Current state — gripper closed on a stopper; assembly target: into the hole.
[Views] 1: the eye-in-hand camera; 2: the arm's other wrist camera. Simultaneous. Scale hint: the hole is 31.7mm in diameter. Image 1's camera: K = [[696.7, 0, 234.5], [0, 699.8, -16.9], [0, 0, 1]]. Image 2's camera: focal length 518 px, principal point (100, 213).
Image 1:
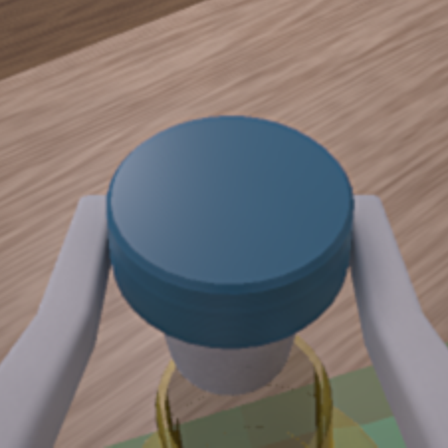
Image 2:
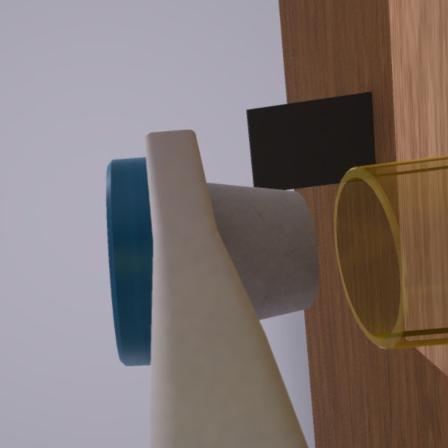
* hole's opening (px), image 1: (243, 395)
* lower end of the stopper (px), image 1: (230, 336)
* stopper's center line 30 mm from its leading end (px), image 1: (230, 223)
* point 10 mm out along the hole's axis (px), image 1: (239, 362)
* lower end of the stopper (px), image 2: (298, 249)
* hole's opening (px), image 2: (363, 256)
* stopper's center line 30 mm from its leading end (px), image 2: (155, 258)
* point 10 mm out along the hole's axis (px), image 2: (311, 262)
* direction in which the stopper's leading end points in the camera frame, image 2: [0.99, -0.07, -0.08]
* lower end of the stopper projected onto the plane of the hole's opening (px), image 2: (353, 243)
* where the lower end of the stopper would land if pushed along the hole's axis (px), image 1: (234, 372)
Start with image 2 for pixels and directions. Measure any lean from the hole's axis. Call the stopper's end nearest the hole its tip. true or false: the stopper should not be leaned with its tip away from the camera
true
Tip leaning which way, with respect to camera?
Away from the camera.
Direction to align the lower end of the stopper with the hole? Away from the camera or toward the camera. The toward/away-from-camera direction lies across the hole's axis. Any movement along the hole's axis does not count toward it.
toward
